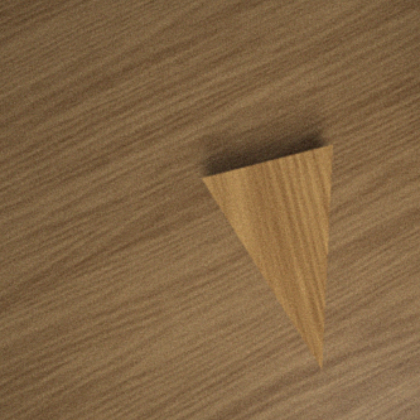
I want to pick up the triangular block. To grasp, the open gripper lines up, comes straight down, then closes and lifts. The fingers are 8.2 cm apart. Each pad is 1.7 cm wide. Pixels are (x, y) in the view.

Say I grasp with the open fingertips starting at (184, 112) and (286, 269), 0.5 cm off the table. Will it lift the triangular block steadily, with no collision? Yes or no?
No
